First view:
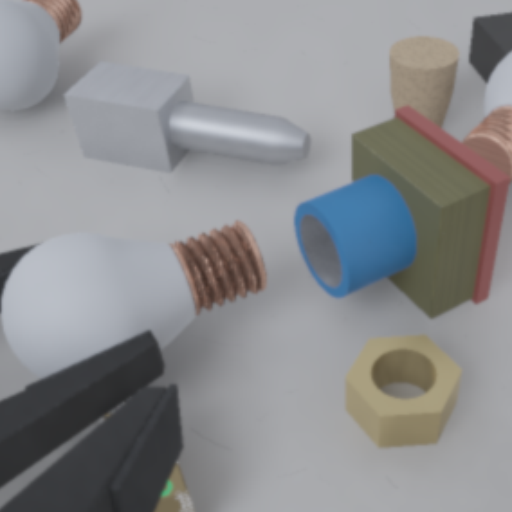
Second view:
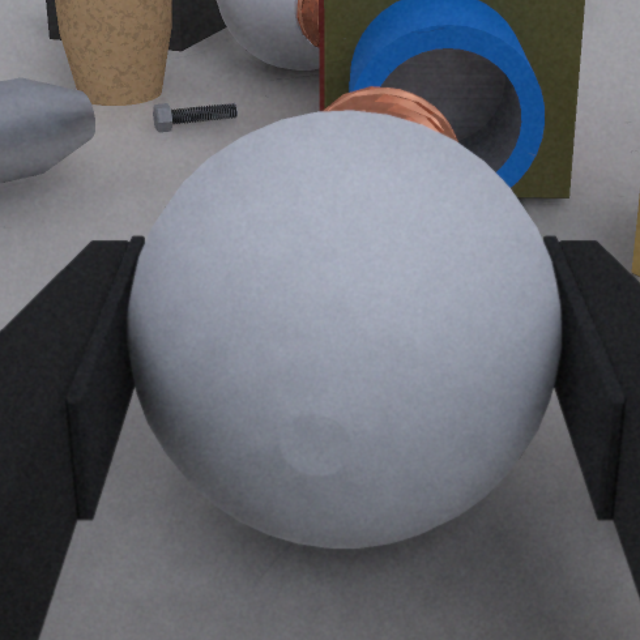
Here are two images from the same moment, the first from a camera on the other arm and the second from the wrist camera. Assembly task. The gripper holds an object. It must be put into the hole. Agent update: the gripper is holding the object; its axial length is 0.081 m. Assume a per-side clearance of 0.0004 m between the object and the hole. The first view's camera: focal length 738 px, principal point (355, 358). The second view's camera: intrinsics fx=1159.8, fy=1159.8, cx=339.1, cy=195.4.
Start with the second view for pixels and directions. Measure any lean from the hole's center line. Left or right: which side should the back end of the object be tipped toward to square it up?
Right

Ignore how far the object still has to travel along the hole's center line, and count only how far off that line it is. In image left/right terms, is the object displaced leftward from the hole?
Yes

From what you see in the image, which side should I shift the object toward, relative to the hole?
The right
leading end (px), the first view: (252, 255)
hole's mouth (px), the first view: (320, 251)
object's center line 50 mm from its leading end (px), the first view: (108, 305)
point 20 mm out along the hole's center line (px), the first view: (269, 273)
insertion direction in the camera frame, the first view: [0.83, -0.42, 0.37]
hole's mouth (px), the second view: (446, 121)
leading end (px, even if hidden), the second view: (383, 160)
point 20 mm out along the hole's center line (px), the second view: (453, 160)
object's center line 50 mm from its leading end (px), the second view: (350, 299)
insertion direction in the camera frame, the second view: [0.02, -0.37, 0.93]
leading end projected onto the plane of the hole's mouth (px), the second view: (382, 121)
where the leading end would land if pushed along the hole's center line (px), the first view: (303, 234)

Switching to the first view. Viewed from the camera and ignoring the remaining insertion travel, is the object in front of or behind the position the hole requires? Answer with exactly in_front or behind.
behind

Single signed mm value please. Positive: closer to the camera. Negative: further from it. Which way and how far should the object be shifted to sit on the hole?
8.2
